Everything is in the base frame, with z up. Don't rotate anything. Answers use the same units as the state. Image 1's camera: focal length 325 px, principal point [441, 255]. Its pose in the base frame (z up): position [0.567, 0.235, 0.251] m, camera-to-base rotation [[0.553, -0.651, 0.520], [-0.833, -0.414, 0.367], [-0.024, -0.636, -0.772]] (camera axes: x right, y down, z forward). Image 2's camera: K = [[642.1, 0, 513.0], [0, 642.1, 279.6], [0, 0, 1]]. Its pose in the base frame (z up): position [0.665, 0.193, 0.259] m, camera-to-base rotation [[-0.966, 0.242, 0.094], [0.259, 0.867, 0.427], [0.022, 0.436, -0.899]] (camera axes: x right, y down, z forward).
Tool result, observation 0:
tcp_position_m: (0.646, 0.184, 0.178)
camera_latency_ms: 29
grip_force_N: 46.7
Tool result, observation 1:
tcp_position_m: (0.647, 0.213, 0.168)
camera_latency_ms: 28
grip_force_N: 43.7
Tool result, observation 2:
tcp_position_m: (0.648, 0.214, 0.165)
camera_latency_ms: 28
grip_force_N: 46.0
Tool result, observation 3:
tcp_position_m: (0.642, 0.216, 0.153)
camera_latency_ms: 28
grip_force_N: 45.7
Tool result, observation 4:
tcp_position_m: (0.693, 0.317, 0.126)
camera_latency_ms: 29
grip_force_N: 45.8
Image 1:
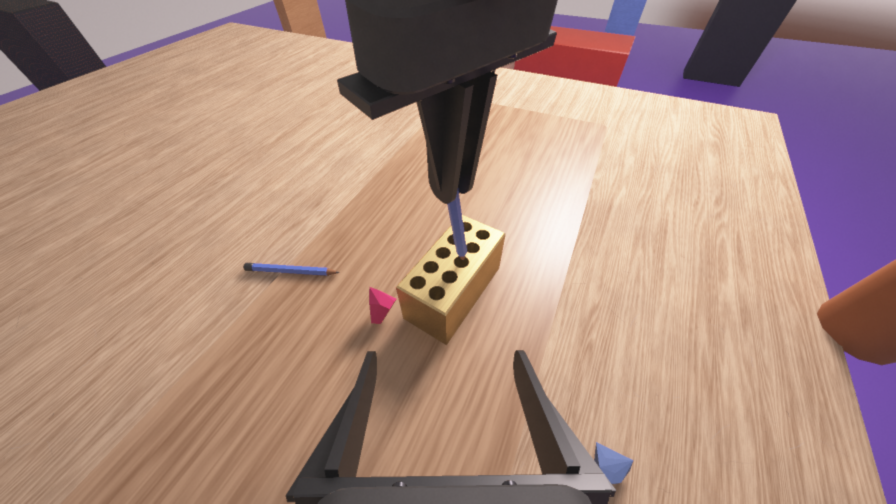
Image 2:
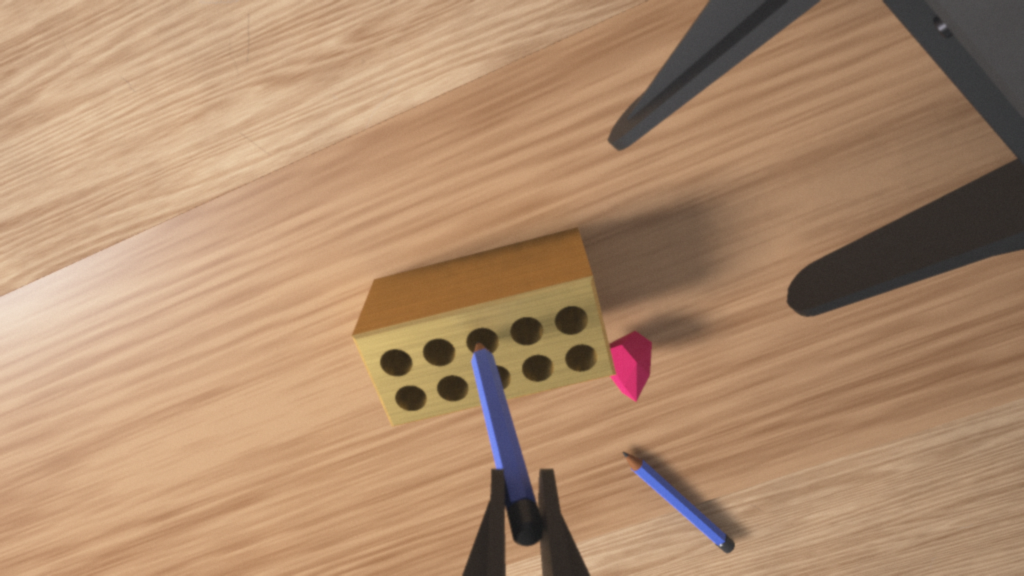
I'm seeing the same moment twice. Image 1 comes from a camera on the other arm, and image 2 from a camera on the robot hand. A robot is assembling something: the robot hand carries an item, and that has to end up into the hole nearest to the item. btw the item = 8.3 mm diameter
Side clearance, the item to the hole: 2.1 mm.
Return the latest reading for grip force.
45.8 N

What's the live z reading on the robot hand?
0.126

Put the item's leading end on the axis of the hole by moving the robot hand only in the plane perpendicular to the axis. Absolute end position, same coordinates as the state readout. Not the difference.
(0.691, 0.318, 0.126)

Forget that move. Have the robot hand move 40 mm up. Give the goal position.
(0.693, 0.317, 0.166)
